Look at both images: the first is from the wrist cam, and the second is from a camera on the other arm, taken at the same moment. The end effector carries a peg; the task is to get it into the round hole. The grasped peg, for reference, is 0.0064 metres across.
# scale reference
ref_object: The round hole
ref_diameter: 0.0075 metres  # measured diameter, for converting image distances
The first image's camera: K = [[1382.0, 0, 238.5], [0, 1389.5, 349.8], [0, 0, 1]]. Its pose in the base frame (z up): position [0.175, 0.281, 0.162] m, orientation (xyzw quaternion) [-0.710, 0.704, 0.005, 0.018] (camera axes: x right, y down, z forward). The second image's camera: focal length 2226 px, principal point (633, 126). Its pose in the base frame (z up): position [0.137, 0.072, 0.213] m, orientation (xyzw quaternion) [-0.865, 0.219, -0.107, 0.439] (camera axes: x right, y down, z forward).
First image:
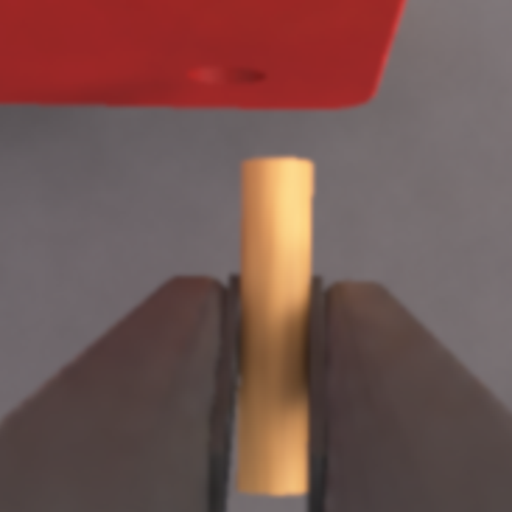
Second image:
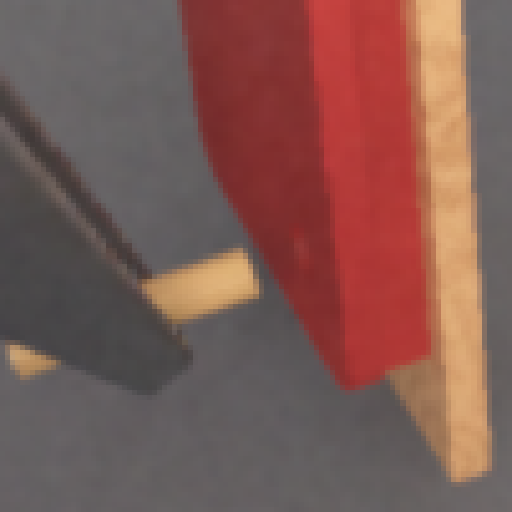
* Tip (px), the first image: (276, 163)
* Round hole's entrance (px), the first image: (226, 75)
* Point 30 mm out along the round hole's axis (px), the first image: (217, 396)
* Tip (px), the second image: (248, 273)
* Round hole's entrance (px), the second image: (301, 249)
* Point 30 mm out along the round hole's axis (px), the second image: (71, 321)
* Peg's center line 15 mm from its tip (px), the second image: (131, 312)
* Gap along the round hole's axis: 8.6 mm
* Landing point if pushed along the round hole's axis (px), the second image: (313, 252)
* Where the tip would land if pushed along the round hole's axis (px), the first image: (279, 69)
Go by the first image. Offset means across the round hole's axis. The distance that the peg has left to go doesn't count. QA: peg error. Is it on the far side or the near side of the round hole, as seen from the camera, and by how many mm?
Near side, 3.3 mm
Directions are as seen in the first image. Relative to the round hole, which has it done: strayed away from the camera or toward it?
toward
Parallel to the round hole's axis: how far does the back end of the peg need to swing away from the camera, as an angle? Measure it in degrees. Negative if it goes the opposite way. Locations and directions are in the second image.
-0.4
